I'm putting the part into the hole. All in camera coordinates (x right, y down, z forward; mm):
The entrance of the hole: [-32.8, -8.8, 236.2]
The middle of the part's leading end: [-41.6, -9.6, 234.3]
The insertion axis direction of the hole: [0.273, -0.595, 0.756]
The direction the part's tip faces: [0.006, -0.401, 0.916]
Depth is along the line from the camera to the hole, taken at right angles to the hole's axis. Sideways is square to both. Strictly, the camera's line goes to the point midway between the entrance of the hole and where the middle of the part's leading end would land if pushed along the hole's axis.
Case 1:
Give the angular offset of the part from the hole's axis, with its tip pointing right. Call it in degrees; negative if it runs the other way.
-5

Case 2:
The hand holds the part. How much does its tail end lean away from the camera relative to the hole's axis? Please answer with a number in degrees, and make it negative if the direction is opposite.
-21

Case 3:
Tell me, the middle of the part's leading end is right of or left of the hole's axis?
left
